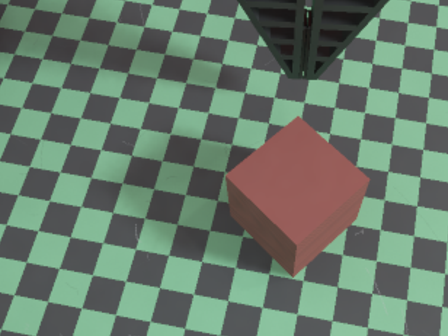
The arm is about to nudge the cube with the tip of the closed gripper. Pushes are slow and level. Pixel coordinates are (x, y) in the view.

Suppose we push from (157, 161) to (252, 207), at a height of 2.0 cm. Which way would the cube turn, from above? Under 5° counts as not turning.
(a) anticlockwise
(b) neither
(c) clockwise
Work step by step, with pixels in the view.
In the view, it goes mostly right.
The center of mass is at (295, 198).
The push's line passes below the center of mass.
Pushing right, below the center of mass, turns it counterclockwise.
Answer: a
